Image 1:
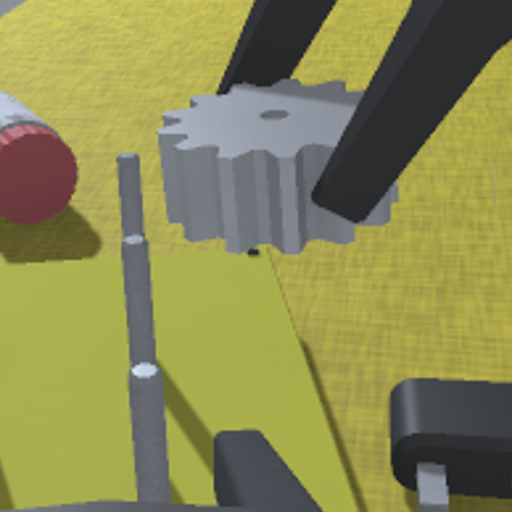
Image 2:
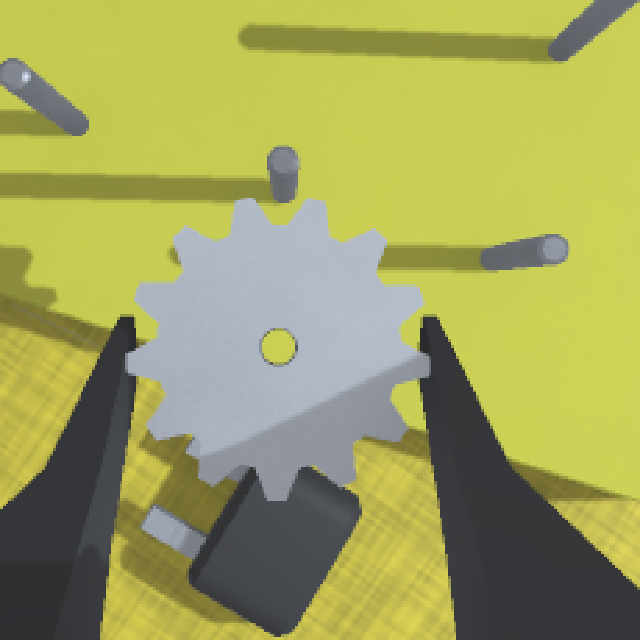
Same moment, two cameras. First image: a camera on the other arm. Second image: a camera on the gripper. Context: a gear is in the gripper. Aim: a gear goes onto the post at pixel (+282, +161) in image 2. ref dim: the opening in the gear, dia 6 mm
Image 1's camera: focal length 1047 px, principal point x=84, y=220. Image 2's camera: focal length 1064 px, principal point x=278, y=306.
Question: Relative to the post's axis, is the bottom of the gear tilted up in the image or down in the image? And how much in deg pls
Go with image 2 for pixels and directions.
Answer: 2.8° down
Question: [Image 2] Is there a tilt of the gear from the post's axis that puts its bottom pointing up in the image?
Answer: no
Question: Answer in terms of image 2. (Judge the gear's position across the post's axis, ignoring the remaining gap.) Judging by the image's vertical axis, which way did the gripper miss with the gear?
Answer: Down
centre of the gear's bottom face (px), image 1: x=279, y=204
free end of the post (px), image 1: x=134, y=239
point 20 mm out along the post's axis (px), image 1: x=127, y=149
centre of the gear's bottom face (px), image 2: x=278, y=346
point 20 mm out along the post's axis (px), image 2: x=282, y=145
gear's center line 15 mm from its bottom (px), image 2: x=278, y=346
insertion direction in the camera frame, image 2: [0.01, -0.01, 1.00]
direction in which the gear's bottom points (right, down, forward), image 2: [0.00, 0.03, 1.00]
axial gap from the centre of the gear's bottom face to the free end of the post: 1.4 mm
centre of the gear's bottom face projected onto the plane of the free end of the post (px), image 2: x=278, y=346
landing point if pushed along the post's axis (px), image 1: x=280, y=210
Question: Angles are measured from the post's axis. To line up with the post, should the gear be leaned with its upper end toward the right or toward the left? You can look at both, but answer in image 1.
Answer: Its upper end should be leaned toward the right.
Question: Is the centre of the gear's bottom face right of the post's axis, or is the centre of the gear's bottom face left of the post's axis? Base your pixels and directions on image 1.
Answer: right
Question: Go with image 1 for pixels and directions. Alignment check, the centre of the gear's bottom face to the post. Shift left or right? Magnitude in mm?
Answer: 30.8 mm left
